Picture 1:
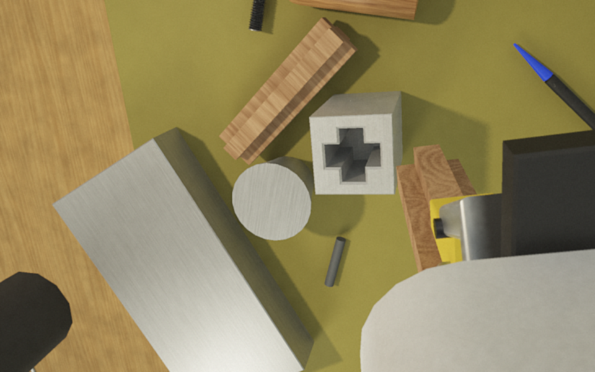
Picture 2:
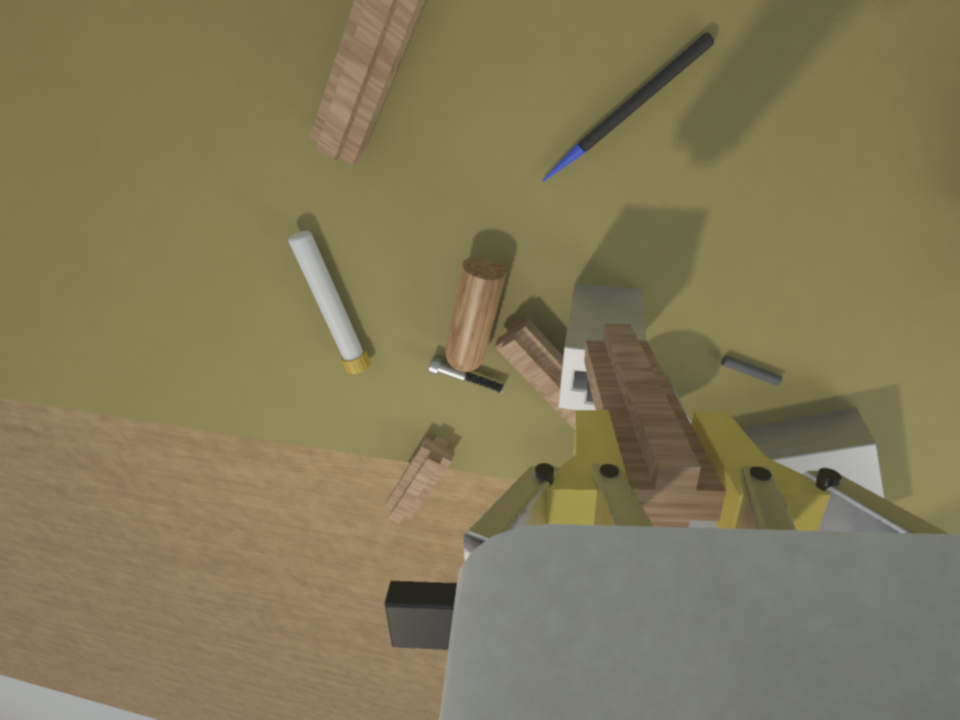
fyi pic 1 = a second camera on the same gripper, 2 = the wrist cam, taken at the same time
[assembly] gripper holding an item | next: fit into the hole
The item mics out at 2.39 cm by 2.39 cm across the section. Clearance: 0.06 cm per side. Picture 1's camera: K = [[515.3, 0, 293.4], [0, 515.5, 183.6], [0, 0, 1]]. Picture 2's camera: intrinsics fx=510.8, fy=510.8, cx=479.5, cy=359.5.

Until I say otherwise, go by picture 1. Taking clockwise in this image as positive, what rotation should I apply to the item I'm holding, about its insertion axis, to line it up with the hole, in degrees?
+3°
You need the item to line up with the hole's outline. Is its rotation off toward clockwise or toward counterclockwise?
It's off toward counterclockwise.
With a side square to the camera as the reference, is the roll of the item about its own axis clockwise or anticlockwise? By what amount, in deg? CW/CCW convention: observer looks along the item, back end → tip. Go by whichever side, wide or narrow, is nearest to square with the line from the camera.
15 deg clockwise
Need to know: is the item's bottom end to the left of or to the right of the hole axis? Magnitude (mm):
32.1 mm right
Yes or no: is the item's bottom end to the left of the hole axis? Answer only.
no
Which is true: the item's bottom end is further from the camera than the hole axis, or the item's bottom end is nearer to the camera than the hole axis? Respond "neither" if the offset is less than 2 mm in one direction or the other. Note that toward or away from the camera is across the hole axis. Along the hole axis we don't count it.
nearer
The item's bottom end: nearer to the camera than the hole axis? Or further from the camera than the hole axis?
nearer
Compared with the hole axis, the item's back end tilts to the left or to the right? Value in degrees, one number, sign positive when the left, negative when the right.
-11
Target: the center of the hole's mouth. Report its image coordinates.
(352, 156)
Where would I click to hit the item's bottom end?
(427, 173)
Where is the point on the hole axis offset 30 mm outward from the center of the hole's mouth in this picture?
(341, 176)
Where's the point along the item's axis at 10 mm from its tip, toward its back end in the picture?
(431, 184)
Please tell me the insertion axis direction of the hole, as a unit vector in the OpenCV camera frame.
[0.25, -0.32, 0.91]
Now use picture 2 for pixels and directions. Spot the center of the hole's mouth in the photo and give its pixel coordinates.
(600, 383)
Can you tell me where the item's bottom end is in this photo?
(614, 351)
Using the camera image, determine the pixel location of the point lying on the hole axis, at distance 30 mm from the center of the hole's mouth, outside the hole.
(597, 427)
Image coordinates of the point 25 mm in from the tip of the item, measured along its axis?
(626, 381)
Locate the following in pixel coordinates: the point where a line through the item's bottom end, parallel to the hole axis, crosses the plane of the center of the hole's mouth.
(615, 325)
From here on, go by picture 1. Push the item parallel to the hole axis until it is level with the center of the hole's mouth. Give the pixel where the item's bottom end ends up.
(428, 159)
